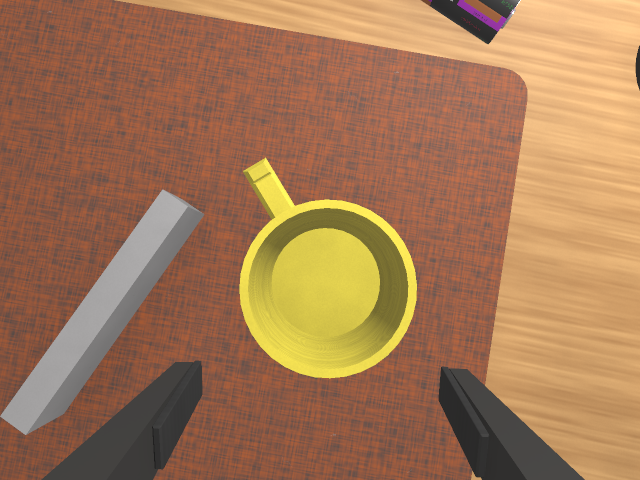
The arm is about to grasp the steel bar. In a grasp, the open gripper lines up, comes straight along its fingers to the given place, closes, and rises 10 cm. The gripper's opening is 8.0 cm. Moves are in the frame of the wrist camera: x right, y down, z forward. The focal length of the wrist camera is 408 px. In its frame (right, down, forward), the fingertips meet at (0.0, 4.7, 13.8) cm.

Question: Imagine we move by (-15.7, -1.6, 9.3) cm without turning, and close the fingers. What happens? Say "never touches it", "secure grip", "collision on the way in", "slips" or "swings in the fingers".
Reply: collision on the way in

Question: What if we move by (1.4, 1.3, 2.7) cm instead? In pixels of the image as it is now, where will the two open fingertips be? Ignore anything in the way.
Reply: (255, 386) and (453, 391)

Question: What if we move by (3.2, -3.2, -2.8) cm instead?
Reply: (291, 292) and (589, 300)

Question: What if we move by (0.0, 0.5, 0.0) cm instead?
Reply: (202, 392) and (439, 398)
